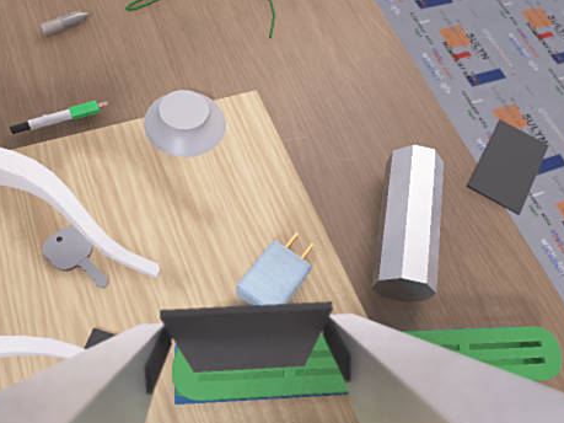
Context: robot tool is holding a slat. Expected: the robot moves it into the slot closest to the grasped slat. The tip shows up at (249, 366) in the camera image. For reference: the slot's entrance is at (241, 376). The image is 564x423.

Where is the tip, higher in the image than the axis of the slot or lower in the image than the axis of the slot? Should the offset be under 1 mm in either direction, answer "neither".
neither
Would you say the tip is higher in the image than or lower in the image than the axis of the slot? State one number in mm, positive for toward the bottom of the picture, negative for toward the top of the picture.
0.0
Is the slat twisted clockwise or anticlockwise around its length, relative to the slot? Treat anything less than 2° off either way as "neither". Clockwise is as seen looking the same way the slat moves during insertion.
neither
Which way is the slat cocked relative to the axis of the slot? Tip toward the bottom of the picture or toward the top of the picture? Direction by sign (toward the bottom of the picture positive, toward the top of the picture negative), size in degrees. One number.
7
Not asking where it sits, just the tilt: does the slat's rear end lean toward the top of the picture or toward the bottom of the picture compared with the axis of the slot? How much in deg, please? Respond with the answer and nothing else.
Up, 7°
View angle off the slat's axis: 11°
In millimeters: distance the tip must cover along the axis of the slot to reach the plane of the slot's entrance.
Hard to tell when looking along the axis: probably 65 to 93 mm. A look from the side would settle it.
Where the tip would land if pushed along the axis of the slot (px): (241, 375)
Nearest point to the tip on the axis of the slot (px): (249, 366)
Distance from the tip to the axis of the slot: 0.1 mm
